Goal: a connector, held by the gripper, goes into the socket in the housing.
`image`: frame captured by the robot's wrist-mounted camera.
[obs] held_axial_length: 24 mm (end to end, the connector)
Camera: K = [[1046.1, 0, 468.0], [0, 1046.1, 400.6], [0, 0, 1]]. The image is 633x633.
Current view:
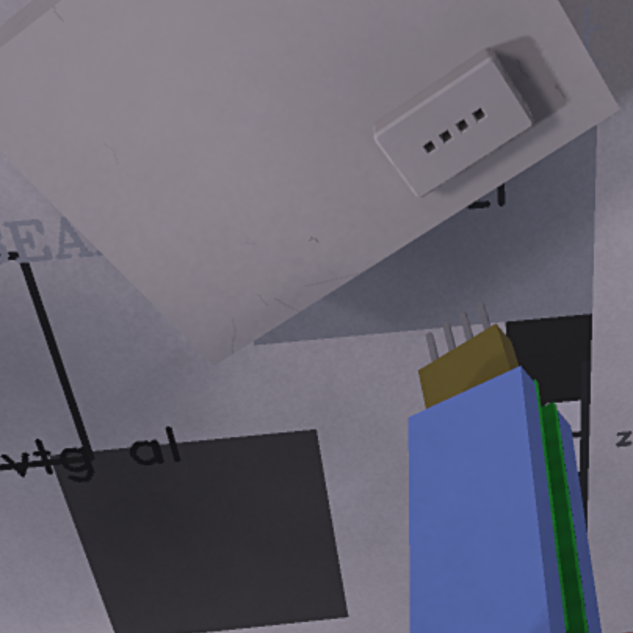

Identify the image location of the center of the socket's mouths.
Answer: [454, 131]
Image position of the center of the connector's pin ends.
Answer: [454, 319]
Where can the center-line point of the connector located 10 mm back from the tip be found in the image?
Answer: [468, 371]
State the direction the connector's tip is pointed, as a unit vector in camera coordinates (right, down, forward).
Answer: [-0.17, -0.67, 0.73]
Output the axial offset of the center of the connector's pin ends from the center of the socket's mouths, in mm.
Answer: 18.3
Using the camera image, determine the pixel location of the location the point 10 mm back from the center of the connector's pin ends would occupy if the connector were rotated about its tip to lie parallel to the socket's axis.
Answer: [462, 364]
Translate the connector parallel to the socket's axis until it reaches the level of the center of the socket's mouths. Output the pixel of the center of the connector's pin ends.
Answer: [443, 250]
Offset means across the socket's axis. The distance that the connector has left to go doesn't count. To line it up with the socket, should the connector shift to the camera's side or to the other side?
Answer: the camera's side
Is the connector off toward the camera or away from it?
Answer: away
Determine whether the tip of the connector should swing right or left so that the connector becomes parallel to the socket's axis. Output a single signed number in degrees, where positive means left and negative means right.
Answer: -3
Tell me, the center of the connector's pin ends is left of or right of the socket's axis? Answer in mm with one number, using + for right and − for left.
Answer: -4.5
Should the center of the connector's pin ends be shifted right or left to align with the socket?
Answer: right
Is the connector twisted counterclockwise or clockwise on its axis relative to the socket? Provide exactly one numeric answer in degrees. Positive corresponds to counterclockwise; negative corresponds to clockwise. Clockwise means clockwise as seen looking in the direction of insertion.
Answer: 0
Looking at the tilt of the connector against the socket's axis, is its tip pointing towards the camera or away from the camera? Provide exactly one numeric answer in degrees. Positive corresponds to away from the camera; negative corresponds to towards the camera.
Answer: -7
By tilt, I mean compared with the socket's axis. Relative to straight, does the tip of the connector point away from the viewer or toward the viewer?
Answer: toward
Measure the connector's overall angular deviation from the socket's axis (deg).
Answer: 8
